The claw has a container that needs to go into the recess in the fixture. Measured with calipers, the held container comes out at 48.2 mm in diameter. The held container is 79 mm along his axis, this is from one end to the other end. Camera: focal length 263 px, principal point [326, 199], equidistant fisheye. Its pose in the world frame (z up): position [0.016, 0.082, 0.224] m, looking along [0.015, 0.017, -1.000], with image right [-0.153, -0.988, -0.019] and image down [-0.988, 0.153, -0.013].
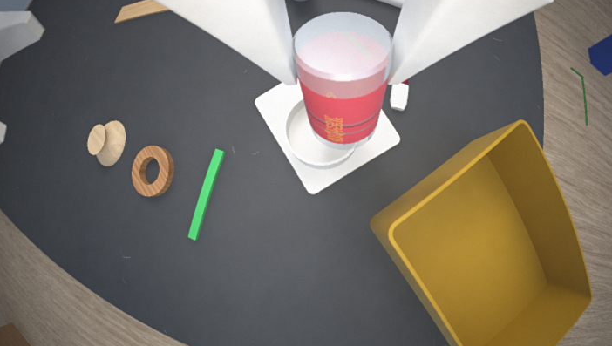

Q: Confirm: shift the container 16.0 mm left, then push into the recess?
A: Not yet. Tilt the container's top 2.8° right and 11.6° to the near side, pivoting on its leading end. Then make that move, and guide it straight in.
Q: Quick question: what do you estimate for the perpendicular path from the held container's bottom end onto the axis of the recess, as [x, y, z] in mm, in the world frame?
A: [2.5, 15.8, 0.0]
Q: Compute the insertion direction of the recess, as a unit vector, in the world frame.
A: [0.00, 0.00, -1.00]
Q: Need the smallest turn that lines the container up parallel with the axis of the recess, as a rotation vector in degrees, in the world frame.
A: [1, -12, 0]
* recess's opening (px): [321, 126]
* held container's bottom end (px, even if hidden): [343, 120]
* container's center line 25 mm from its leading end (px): [343, 101]
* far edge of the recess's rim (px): [322, 93]
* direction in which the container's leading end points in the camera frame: [0.06, 0.21, 0.97]
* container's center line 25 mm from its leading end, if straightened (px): [345, 108]
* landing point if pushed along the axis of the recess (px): [342, 126]
